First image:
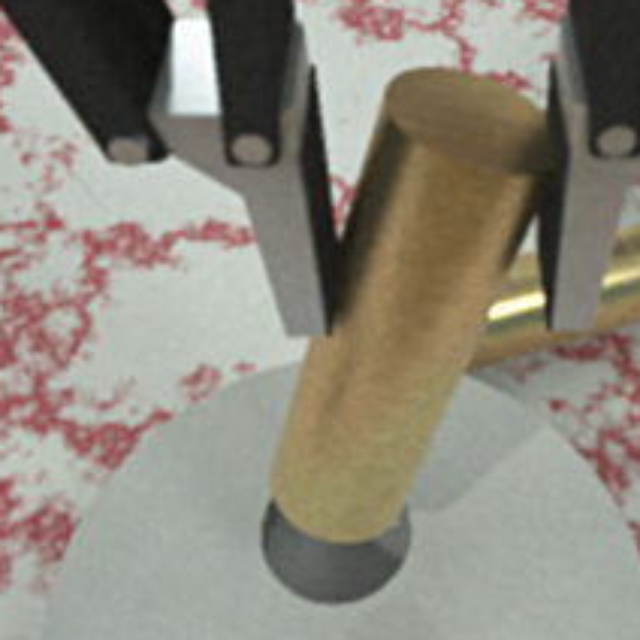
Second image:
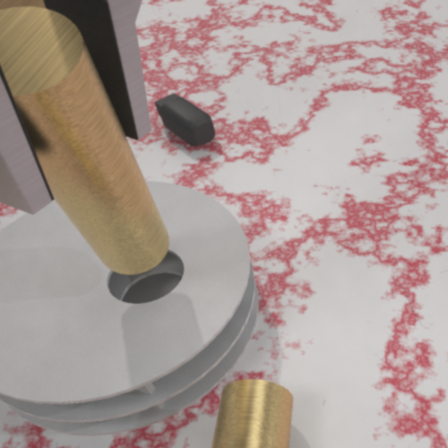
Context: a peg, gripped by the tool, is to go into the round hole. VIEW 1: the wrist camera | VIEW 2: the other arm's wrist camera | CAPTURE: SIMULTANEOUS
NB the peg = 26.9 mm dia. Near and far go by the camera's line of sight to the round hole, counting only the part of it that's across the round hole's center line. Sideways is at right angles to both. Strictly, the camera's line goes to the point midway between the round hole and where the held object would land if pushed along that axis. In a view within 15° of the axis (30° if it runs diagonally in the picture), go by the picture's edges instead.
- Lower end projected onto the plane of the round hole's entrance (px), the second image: (148, 275)
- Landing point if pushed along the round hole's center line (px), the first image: (337, 522)
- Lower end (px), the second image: (133, 242)

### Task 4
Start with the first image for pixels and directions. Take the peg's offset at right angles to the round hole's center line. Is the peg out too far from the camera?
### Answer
Yes

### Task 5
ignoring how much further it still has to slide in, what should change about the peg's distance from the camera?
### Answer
make it closer
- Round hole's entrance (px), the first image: (336, 529)
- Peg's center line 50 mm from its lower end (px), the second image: (81, 155)
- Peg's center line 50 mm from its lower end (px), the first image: (408, 296)

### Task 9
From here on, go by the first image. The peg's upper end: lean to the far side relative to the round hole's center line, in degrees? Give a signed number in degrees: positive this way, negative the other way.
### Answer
10.8

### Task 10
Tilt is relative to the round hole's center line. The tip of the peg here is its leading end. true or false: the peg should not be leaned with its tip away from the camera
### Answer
false
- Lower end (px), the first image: (338, 482)

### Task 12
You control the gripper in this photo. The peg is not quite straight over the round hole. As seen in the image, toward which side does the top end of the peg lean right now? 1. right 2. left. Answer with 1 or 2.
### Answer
1

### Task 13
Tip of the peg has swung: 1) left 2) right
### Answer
1
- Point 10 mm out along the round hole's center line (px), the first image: (337, 508)
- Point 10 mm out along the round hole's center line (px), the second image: (137, 257)
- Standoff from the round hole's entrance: 18.4 mm
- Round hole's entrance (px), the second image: (145, 274)
